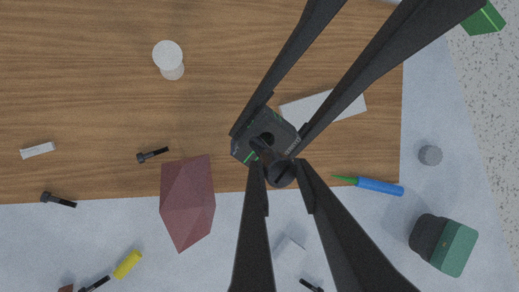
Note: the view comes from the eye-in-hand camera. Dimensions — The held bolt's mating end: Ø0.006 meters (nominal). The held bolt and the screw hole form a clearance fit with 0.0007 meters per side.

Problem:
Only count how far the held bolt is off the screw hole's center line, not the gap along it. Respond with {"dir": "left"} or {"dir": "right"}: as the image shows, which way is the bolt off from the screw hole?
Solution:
{"dir": "left"}
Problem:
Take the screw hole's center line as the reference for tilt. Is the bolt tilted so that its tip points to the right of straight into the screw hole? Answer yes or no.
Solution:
no
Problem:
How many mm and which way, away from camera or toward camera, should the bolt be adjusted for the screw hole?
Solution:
1.8 mm away from the camera.
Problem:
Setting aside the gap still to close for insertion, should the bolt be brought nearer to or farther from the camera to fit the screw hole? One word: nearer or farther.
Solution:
farther
